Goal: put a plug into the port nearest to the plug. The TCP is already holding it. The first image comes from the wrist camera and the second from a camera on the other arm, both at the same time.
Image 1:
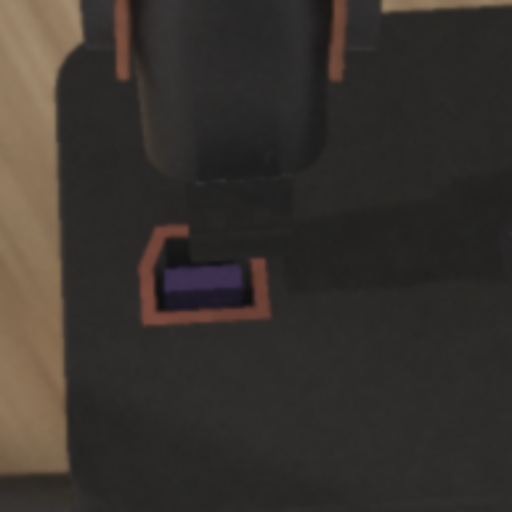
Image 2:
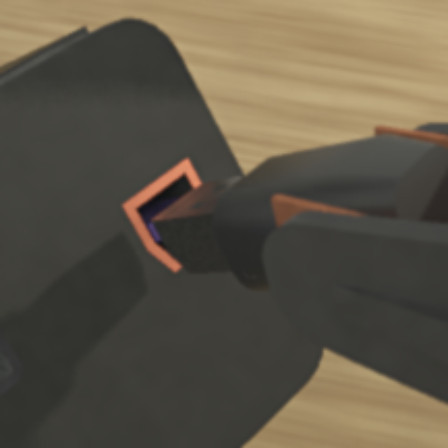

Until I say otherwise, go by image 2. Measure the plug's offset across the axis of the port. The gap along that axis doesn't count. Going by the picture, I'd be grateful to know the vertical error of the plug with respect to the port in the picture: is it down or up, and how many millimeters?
Down, 1.6 mm
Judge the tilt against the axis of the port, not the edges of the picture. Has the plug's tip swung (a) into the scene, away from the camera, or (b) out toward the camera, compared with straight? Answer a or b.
b
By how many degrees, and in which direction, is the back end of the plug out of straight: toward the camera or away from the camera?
2°, away from the camera
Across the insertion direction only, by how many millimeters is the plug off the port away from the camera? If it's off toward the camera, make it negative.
-2.5 mm
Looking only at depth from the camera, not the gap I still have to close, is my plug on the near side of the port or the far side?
It's on the near side.
